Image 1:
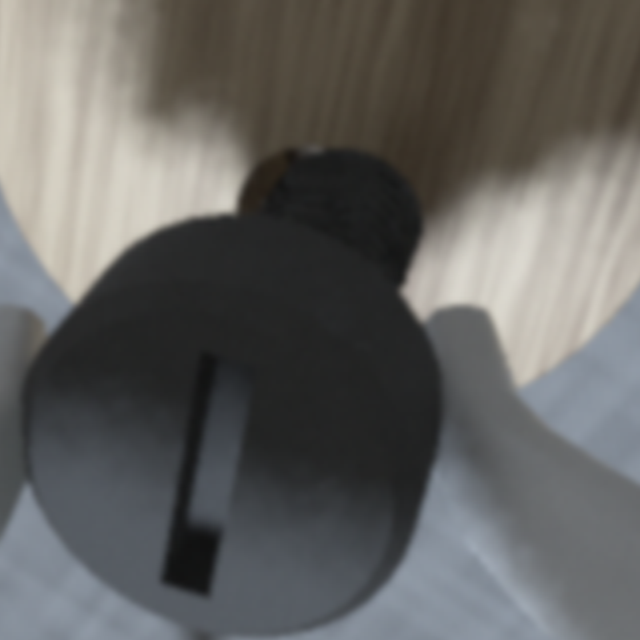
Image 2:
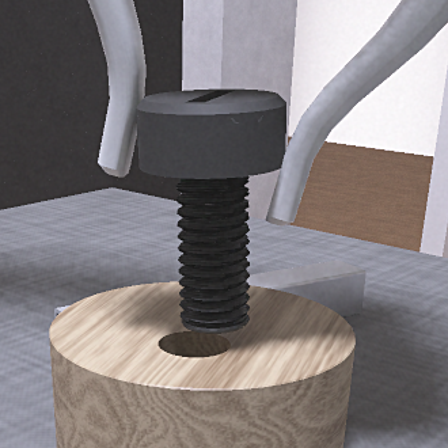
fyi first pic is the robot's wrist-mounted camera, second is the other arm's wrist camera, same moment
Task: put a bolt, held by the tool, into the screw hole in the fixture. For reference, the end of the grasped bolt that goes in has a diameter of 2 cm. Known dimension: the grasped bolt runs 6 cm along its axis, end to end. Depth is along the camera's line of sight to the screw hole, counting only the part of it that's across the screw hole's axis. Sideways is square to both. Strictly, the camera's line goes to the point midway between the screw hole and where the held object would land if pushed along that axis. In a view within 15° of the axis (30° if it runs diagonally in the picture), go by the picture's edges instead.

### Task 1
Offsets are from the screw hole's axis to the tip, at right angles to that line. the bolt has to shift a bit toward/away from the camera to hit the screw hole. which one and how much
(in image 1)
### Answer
away, 5.1 mm
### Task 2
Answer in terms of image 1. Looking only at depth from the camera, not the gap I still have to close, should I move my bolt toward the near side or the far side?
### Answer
Toward the far side.
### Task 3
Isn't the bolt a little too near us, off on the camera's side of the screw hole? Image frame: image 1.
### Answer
Yes
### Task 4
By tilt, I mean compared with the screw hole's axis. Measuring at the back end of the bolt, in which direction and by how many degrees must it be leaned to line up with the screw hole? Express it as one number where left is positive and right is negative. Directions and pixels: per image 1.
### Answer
-2°
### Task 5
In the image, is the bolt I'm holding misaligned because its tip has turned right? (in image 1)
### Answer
Yes
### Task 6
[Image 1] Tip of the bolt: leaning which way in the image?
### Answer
Right
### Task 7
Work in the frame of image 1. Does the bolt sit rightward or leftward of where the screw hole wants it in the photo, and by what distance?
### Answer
Rightward, 3.8 mm
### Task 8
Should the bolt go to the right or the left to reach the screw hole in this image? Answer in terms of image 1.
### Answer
The left
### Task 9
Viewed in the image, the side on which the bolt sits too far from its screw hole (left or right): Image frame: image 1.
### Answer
Right
